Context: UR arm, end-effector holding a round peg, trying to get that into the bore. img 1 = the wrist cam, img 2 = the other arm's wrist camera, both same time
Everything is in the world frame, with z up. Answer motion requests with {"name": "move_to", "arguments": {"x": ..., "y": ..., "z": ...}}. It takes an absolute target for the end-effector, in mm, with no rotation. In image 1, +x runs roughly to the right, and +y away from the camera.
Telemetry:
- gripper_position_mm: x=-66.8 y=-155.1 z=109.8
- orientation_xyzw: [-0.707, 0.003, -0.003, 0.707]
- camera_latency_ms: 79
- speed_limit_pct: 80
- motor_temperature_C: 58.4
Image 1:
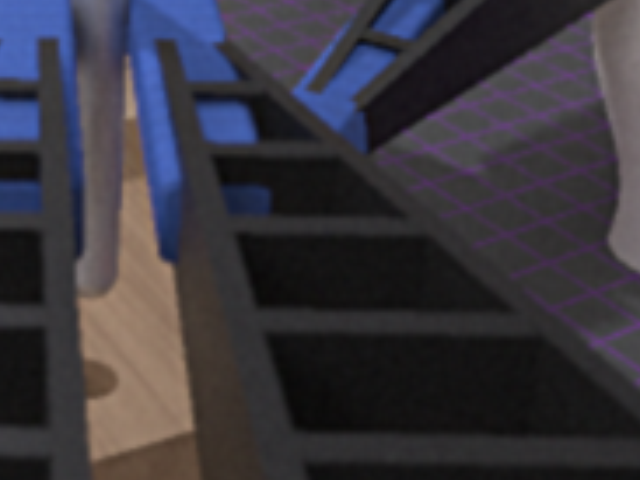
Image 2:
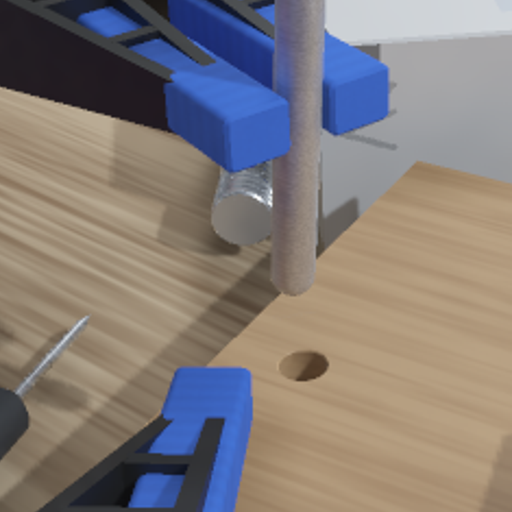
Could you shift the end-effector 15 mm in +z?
{"name": "move_to", "arguments": {"x": -66.8, "y": -155.1, "z": 124.8}}
